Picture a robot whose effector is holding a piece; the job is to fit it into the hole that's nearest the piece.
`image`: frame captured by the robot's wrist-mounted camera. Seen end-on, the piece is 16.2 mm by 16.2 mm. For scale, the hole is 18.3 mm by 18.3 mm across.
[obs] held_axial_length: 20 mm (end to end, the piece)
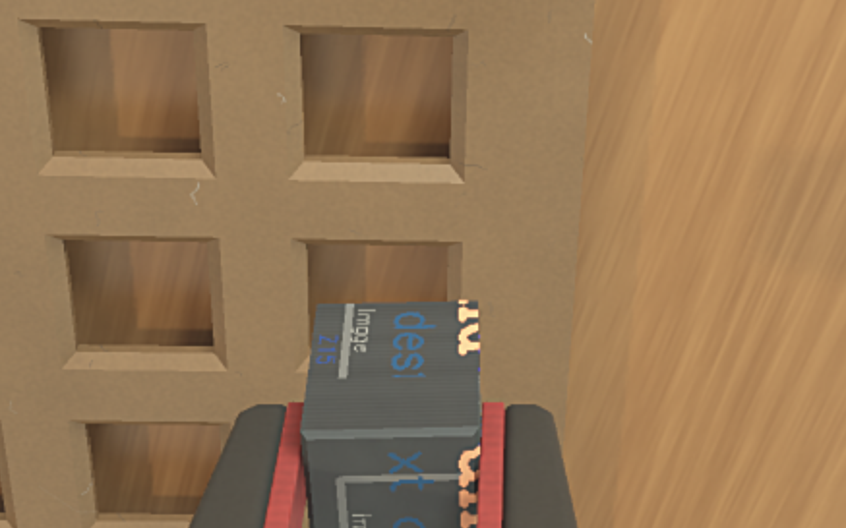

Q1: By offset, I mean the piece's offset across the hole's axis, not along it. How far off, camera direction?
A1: 6.0 mm too far from the camera.
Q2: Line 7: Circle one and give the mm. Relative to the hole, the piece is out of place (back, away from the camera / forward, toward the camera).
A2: Back, away from the camera, 6.0 mm
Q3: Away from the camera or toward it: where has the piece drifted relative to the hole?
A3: Away from it
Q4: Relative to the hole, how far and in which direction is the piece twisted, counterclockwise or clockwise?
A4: It's twisted 3° counterclockwise.
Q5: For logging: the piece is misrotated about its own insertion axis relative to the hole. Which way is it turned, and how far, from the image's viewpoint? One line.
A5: counterclockwise 3 degrees
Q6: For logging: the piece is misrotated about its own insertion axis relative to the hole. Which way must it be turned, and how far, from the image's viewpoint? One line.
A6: clockwise 3 degrees
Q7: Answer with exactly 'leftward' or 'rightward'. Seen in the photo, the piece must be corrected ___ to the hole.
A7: leftward
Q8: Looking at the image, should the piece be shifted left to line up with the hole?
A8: Yes
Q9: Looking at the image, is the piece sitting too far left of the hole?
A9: No
